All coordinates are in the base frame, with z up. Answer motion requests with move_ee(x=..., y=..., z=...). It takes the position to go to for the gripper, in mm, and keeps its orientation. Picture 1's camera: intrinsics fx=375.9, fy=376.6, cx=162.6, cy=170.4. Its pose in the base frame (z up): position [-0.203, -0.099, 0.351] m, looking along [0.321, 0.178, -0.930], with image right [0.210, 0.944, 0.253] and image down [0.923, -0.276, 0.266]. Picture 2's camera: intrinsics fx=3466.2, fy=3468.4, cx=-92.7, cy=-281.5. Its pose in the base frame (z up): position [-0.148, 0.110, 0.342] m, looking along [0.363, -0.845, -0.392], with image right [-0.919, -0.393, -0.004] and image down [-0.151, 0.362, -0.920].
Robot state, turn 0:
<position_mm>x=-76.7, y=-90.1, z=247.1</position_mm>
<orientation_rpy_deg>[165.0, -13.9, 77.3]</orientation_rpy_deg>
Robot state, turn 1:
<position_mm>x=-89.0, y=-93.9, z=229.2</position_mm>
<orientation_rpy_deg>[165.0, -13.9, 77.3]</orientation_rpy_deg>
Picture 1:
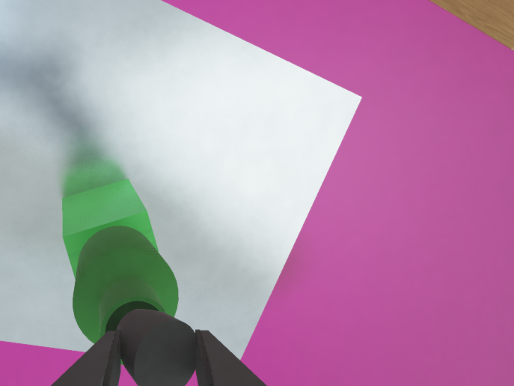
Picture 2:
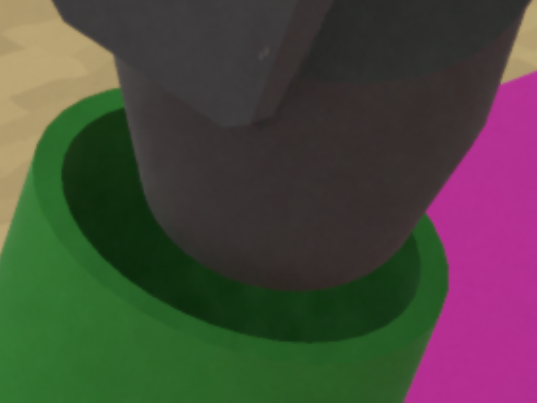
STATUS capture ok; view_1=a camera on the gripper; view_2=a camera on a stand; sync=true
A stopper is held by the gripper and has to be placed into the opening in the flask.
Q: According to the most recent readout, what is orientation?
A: [165.0, -13.9, 77.3]
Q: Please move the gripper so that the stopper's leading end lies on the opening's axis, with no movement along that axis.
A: move_ee(x=-87.4, y=-94.3, z=229.6)
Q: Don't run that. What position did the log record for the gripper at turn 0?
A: x=-76.7, y=-90.1, z=247.1
